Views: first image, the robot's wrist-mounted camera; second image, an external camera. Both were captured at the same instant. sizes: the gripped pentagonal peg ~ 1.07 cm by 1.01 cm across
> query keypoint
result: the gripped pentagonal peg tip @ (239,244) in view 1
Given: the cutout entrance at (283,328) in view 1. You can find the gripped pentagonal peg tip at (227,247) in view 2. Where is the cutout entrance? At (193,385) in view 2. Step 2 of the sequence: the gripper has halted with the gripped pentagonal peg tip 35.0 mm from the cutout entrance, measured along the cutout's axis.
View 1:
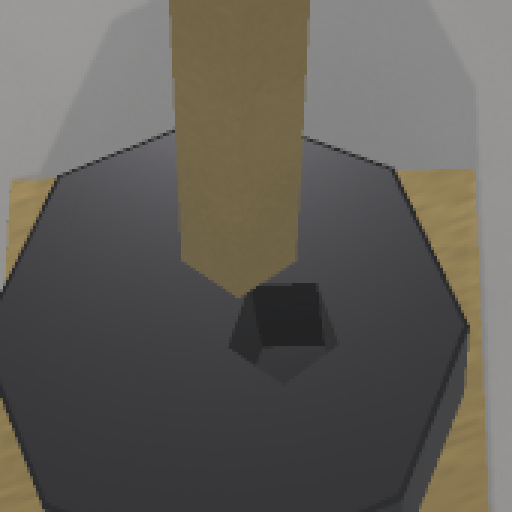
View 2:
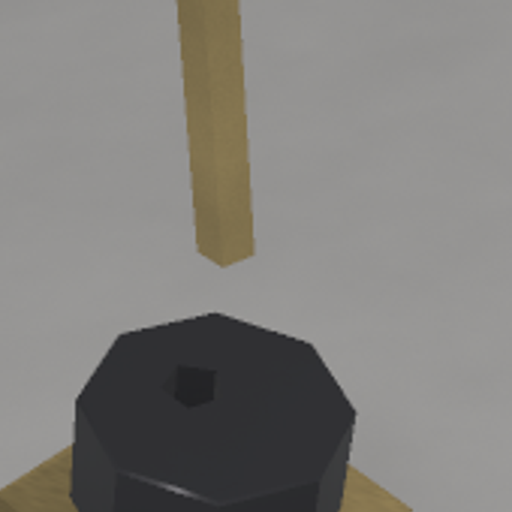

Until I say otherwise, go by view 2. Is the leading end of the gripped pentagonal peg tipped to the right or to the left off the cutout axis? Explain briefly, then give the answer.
Leading end at (227,247)
50 mm back along its center line: (211,30)
If it were straight, that would be at (251,25)
The difference has a component of 39.0 px to the left
At about 5.88 px/mm, that's 39.0 / 5.88 = 6.6 mm
Its tail end leans asin(6.6 / 50) = 8° that way, so its leading end points to the right
Answer: right

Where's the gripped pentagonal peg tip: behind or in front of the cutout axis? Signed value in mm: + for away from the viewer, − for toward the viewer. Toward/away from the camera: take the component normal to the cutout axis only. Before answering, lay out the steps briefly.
View 2: leading end at (227,247), cutout at (193,385)
View 1: leading end at (239,244), cutout at (283,328)
Let g be the gap along the axis, d the offset away from view 2's camera, and s the offset to the right in view 2
s ≈ 3.6 mm
In view 2 it looks 26.0 mm out along the axis: 0.73 g + 0.68 d = 26.0
In view 1 it looks 8.5 mm out along the axis: 0.31 g - 0.82 d - 0.49 s = 8.5
Solving: g = 35.0 mm, d = 0.7 mm
Answer: +0.7

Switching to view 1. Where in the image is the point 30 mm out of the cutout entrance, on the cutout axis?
(266,233)

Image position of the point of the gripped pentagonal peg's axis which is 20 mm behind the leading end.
(239,138)

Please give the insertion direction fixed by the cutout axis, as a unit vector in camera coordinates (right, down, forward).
[0.00, 0.40, 0.92]

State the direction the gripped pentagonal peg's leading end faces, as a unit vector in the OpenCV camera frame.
[-0.07, 0.51, 0.86]

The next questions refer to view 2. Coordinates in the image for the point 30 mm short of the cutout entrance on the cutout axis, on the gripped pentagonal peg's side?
(205,268)

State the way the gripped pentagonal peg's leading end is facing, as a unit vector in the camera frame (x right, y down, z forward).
[-0.01, 0.72, 0.70]

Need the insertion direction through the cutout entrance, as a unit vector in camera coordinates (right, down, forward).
[-0.14, 0.74, 0.66]

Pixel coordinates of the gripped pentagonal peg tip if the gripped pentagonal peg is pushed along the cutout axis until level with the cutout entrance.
(212,385)

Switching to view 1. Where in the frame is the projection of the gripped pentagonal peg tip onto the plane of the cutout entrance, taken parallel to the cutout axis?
(262,354)

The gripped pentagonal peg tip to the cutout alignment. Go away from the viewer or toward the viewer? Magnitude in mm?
2.4 mm away

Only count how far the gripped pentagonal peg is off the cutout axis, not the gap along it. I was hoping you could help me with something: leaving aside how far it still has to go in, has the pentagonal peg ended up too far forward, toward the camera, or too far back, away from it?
forward
